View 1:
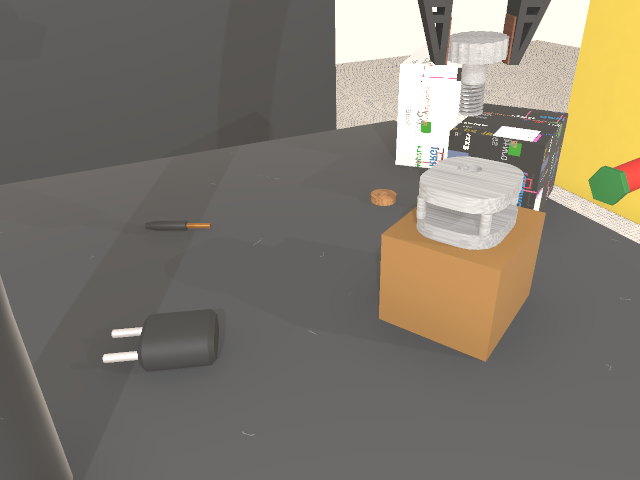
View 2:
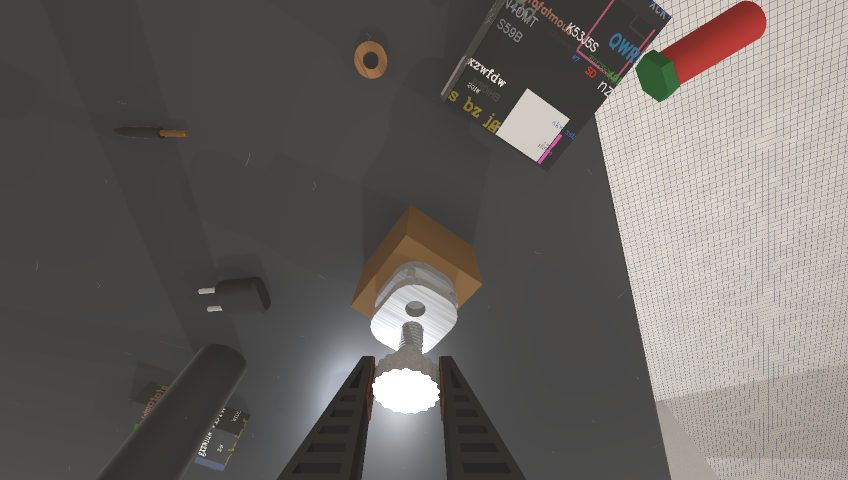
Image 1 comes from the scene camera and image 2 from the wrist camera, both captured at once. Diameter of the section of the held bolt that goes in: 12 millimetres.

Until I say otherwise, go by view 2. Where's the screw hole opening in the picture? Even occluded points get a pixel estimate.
(415, 309)

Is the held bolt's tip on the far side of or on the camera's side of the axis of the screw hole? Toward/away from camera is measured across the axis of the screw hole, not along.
camera's side

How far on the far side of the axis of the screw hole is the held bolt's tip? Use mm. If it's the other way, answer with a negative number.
-8

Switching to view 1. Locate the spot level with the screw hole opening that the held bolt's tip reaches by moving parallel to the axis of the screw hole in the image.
(465, 162)

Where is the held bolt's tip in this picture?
(470, 112)

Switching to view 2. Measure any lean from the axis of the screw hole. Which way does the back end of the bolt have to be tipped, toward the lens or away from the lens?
Toward the lens

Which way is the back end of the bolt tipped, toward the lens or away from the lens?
Away from the lens

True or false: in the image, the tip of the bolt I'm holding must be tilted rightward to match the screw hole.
False

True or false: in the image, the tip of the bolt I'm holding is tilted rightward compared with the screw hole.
True

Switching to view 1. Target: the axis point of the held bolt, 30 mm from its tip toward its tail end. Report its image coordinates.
(475, 51)

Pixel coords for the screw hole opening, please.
(469, 168)

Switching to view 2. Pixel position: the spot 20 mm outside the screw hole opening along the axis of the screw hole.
(414, 332)

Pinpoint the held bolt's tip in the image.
(412, 329)

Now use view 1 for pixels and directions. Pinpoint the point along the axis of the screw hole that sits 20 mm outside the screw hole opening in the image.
(474, 130)

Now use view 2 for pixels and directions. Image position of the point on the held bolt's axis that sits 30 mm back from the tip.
(407, 378)

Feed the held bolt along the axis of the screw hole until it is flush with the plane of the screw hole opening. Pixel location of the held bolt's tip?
(414, 297)

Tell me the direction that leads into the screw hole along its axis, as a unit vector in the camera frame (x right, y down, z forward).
[0.03, -0.44, 0.90]
